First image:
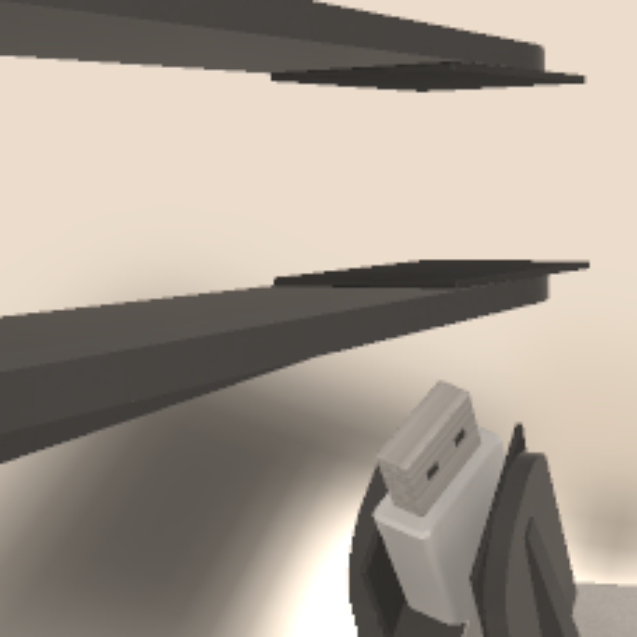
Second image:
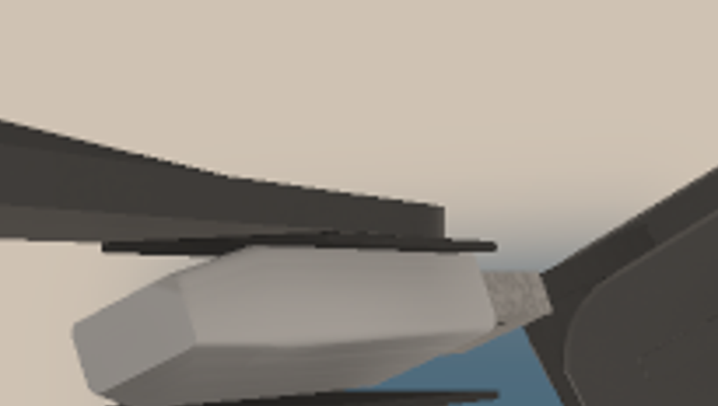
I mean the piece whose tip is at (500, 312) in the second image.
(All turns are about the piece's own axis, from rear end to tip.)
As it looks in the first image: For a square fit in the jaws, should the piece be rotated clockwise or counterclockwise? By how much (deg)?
20 degrees counterclockwise
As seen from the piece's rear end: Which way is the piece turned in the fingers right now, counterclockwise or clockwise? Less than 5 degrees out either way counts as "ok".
counterclockwise
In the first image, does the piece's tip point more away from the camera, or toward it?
toward
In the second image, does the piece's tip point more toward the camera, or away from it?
away
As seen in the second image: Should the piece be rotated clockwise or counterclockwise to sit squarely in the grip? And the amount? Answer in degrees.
20 degrees clockwise
